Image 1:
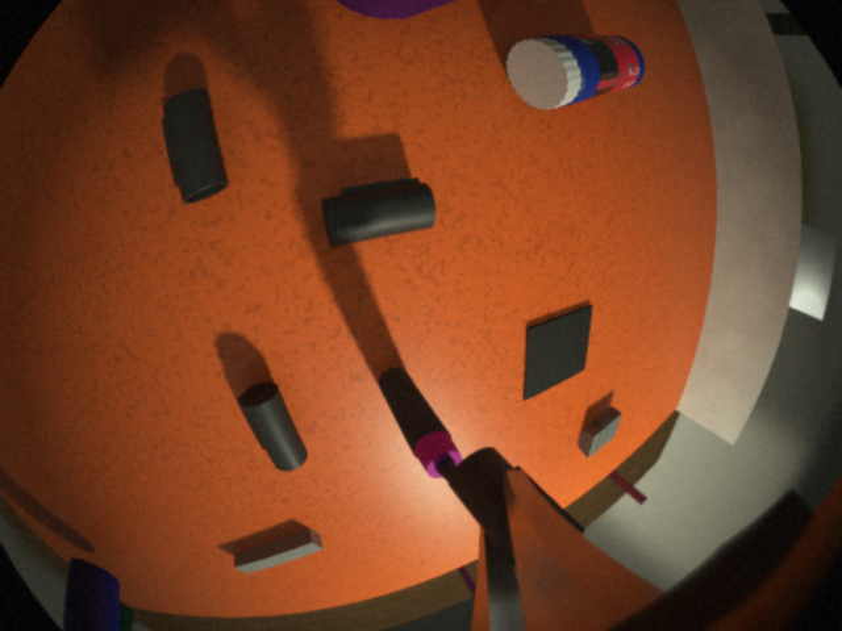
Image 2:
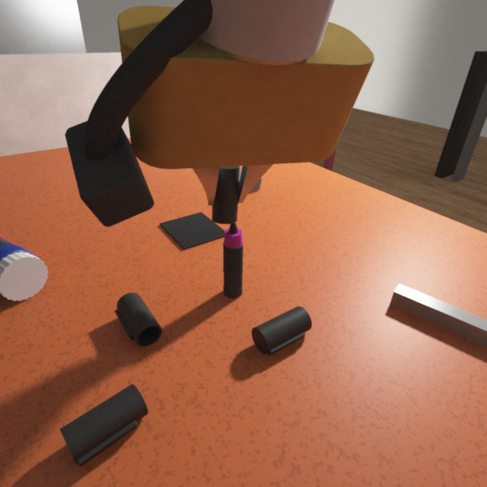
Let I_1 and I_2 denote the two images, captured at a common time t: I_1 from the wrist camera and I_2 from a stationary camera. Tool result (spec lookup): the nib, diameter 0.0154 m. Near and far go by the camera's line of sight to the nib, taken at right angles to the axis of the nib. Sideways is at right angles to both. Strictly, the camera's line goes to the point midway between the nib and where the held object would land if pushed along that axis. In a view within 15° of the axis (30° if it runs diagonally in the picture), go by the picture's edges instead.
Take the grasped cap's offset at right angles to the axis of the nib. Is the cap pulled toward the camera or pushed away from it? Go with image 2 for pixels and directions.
pushed

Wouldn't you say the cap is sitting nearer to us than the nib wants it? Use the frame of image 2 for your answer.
No

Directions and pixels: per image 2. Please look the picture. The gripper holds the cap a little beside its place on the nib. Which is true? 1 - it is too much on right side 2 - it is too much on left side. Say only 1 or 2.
2

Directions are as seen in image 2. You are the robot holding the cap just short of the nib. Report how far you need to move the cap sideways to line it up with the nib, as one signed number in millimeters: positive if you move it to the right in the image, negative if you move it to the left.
+6.9 mm

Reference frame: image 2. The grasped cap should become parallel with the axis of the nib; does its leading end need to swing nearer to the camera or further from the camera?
further
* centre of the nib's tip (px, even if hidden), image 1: (453, 479)
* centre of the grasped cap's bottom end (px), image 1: (472, 467)
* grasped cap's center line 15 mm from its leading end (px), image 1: (500, 499)
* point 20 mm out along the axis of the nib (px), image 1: (482, 522)
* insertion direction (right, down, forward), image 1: [-0.36, -0.31, 0.88]
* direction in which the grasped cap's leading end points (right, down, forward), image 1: [-0.48, -0.38, 0.79]
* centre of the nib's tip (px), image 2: (233, 223)
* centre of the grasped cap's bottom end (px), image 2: (224, 220)
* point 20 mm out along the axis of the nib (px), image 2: (233, 200)
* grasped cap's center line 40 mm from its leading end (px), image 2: (226, 169)
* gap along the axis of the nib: 1.7 mm
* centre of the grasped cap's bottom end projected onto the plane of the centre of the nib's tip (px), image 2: (224, 221)
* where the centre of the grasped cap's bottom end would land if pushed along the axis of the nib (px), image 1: (470, 464)

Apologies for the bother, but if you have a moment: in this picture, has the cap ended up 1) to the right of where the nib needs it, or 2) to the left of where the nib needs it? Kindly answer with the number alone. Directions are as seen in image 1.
1

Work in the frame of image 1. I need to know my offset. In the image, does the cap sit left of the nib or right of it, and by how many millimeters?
Right of it, 7.4 mm
